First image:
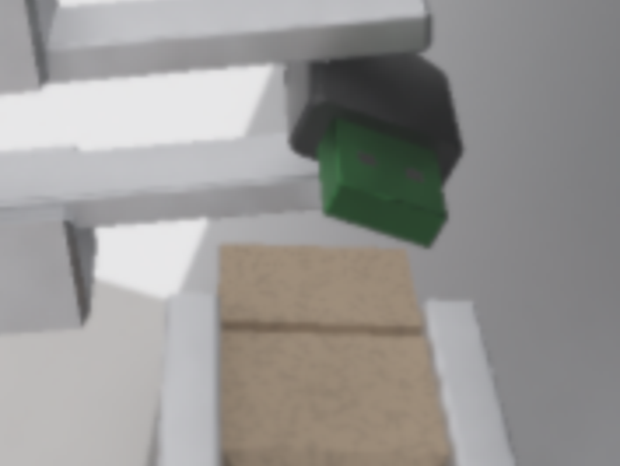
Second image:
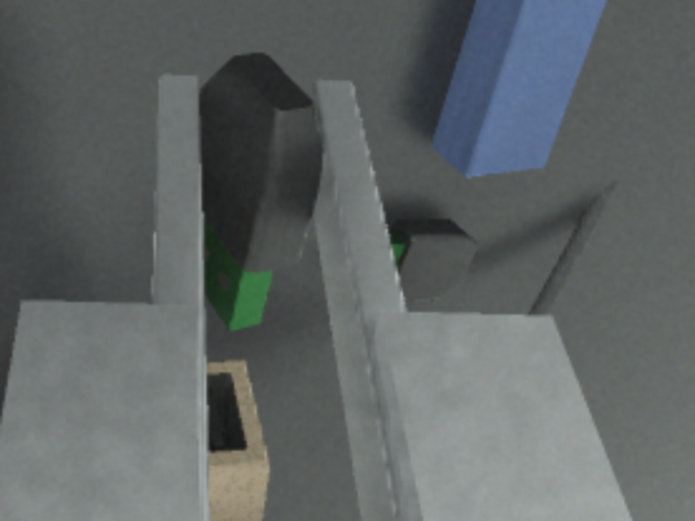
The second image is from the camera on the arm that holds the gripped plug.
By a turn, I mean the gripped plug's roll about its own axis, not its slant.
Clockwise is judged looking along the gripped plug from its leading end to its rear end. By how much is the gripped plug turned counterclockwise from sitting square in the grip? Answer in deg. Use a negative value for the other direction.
-27
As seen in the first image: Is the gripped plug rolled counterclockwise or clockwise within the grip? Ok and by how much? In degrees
Clockwise, 27°
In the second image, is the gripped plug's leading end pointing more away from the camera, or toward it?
Away
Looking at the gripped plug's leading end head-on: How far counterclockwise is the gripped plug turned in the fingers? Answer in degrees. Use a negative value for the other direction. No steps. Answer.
-27
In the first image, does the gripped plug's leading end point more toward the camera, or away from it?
Toward
